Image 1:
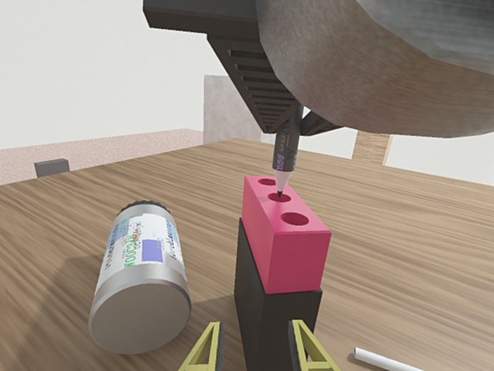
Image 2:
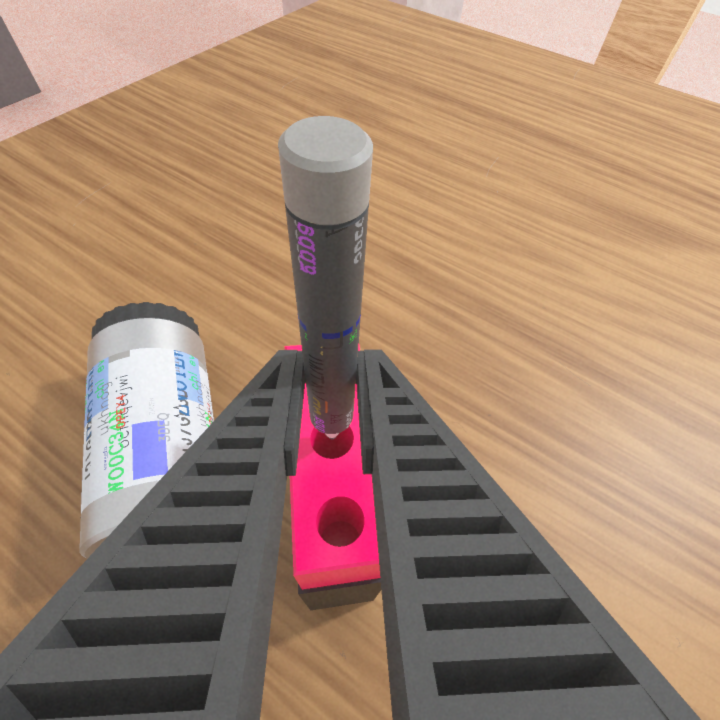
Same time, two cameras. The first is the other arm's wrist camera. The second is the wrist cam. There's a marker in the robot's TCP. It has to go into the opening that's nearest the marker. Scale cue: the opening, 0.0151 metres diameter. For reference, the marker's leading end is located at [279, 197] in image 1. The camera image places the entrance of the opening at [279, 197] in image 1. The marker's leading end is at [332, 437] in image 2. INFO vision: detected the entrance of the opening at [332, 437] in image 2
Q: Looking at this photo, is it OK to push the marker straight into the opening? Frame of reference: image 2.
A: Yes. It's lined up and straight, so guide it straight in.
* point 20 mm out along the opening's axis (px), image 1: [283, 166]
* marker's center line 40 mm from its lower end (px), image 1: [288, 132]
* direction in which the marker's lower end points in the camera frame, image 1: [-0.08, 0.93, 0.35]
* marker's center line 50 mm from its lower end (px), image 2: [330, 359]
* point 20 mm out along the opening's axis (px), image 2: [331, 412]
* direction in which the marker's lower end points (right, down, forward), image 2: [-0.06, 0.56, 0.83]
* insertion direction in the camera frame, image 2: [-0.05, 0.56, 0.83]
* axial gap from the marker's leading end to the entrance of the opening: 0.2 mm
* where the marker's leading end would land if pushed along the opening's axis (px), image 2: [332, 437]
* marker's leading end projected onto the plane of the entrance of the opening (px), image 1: [279, 197]
